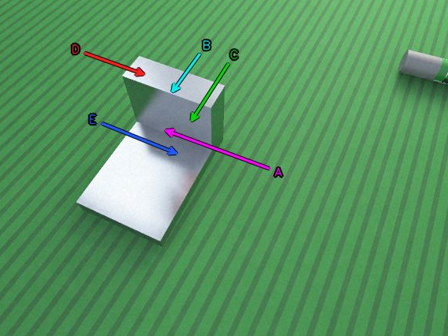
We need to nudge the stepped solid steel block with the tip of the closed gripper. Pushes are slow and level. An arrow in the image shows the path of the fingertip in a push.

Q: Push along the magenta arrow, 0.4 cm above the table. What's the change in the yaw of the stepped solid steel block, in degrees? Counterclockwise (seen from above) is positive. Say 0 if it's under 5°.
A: 33
